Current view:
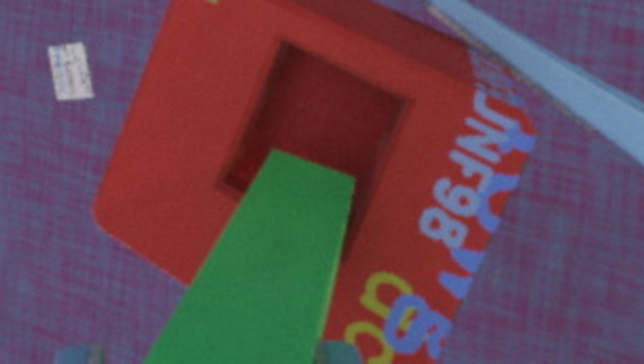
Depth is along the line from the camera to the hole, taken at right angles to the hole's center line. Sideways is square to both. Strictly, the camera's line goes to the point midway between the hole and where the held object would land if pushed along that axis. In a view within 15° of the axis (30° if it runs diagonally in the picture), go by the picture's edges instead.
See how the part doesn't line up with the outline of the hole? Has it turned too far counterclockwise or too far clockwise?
counterclockwise
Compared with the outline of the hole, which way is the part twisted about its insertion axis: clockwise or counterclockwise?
It's twisted counterclockwise.
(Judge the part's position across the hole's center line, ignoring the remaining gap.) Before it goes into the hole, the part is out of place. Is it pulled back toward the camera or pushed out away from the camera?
Pushed out
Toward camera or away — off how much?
10 mm away from the camera.
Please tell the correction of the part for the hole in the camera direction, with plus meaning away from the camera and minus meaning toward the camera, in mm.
-10 mm
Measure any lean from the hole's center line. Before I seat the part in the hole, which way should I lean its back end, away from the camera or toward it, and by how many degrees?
Away from the camera, by 2 degrees.
